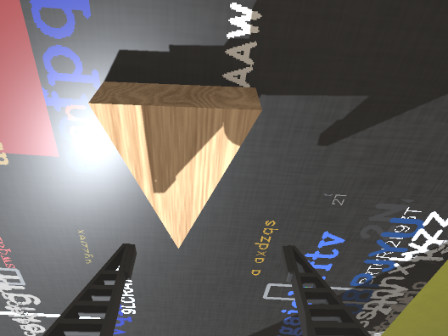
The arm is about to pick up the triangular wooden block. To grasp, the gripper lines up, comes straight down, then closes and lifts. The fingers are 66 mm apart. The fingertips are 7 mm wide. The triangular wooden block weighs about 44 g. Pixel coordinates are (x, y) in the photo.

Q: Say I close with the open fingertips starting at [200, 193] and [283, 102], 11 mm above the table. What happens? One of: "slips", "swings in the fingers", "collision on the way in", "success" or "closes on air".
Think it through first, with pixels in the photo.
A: Way in: a finger hits the triangular wooden block at [201, 210].
Answer: collision on the way in
